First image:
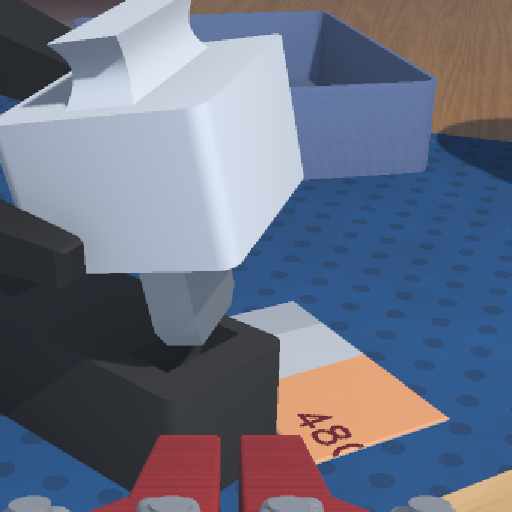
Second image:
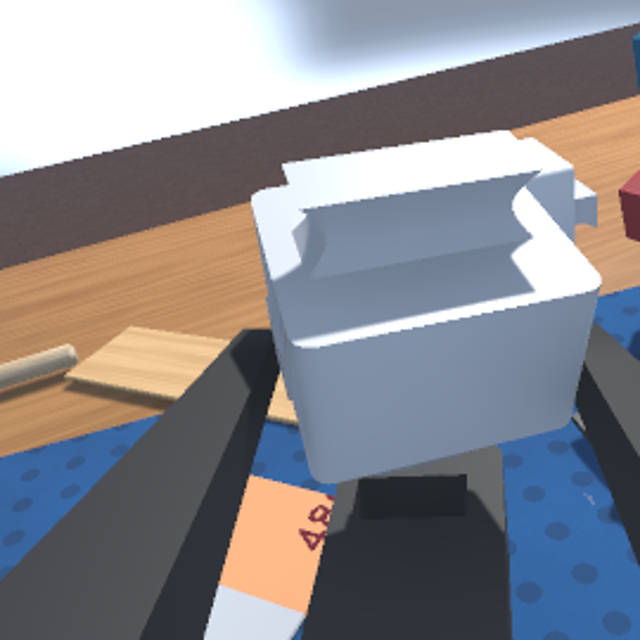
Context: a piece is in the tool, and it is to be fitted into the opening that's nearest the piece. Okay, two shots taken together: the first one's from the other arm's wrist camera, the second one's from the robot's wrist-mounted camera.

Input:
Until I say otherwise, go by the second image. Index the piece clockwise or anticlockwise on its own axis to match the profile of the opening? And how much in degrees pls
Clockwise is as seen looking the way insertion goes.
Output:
21 degrees clockwise
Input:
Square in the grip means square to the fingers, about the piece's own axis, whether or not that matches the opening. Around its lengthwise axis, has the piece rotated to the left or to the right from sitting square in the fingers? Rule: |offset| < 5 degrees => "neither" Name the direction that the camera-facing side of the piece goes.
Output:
Right
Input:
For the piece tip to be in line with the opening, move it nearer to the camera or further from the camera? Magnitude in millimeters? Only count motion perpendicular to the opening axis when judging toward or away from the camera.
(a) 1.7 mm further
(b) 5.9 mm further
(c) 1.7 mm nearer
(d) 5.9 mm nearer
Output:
d
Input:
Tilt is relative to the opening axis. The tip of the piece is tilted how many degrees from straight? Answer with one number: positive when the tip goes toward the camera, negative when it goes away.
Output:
-10°
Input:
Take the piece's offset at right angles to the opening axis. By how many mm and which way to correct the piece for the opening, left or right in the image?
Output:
2.4 mm left
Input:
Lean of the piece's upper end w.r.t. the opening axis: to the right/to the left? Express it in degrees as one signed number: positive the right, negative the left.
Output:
6
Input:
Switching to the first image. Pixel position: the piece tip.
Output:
(199,324)
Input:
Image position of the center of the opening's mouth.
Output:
(185,343)
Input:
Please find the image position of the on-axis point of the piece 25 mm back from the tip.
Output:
(177,229)
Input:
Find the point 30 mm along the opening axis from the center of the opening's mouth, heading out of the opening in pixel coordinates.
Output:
(183,232)
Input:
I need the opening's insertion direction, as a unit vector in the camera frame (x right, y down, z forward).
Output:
[-0.01, 0.86, 0.51]
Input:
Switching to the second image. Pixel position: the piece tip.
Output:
(412,452)
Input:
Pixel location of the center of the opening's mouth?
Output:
(409,496)
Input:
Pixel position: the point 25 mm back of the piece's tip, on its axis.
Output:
(412,376)
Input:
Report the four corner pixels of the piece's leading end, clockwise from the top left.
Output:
(367,447), (445,429), (458,457), (377,476)
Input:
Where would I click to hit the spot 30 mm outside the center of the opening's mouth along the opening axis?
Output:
(391,394)
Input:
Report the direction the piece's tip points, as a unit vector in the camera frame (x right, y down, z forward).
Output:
[0.02, 0.72, 0.69]
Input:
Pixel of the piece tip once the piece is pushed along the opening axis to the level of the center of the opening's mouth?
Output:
(416,477)
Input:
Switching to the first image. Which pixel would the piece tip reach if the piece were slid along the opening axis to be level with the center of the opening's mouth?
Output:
(200,353)
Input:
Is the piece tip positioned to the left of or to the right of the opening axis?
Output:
Right
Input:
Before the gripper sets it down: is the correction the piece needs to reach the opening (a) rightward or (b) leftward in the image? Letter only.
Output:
b
